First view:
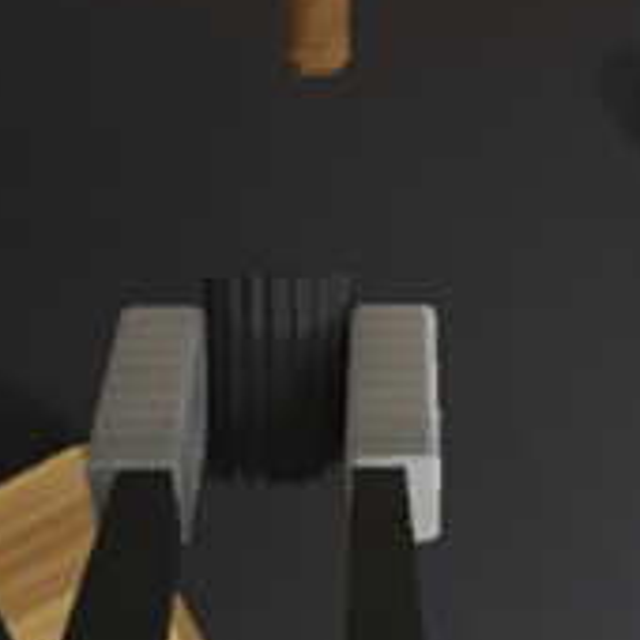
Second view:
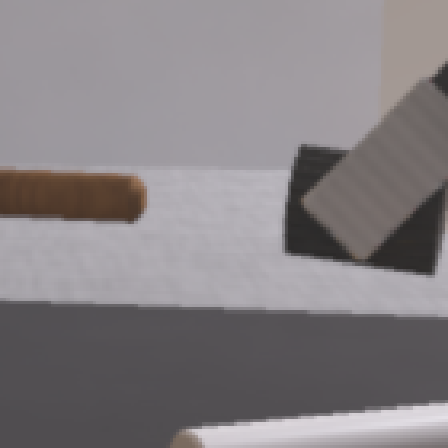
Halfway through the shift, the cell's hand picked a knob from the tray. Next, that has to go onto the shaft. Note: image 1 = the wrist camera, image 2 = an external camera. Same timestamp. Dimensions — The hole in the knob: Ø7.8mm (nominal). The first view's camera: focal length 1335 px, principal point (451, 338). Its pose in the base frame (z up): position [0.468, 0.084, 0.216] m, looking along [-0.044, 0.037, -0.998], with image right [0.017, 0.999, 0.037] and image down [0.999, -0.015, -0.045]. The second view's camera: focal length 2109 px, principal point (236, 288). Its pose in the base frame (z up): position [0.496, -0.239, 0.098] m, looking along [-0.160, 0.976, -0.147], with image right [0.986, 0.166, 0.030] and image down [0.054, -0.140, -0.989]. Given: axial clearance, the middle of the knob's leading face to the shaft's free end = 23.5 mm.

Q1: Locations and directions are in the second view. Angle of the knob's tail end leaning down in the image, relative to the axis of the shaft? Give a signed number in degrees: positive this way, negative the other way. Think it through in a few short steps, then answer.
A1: Leading end at (293, 199)
20 mm back along its center line: (426, 219)
If it were straight, that would be at (428, 205)
The difference has a component of 13.7 px down in the image
At about 6.8 px/mm, that's 13.7 / 6.8 = 2.0 mm
Its tail end leans asin(2.0 / 20) = 6° that way, so its leading end points up in the image
Answer: +6
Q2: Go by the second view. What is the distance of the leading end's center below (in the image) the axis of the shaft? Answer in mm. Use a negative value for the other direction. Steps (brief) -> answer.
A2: Leading end at (293, 199), shaft at (144, 199)
Gap along the axis ≈ 23.5 mm
Pushed straight on, it lands at (138, 191)
Its miss has a component of 7.3 px up in the image
Scale that way ≈ 6.61 px/mm
Offset = 7.3 / 6.61 = 1.1 mm
Answer: -1.1
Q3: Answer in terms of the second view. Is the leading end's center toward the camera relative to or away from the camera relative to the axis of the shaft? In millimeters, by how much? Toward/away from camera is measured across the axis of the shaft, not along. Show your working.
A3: The second view: leading end at (293, 199), shaft at (144, 199)
The first view: leading end at (278, 275), shaft at (316, 71)
Let g be the gap along the axis, d the offset away from the second view's camera, and s the offset downward in the second view
s ≈ -1.1 mm
In the second view it looks 22.1 mm out along the axis: 0.98 g + 0.2 d = 22.1
In the first view it looks -4.5 mm across the axis (right is positive): 1.0 d - 0.05 s = -4.5
Solving: g = 23.5 mm, d = -4.6 mm
Answer: 4.6 mm toward
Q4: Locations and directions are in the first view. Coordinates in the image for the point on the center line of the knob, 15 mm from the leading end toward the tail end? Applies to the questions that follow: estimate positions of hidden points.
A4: (280, 408)
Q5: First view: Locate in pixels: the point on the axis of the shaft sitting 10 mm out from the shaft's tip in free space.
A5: (317, 158)
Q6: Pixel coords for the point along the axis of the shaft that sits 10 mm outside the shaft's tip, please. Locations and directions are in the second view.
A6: (208, 202)
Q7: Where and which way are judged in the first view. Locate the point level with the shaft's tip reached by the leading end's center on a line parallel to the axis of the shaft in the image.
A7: (276, 68)
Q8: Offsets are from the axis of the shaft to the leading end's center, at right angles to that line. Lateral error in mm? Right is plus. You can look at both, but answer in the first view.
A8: -4.5 mm
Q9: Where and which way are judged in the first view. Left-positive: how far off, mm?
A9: 4.5 mm
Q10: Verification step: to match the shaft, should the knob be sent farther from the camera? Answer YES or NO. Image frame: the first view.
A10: YES
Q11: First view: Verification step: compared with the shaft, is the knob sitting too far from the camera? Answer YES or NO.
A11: NO
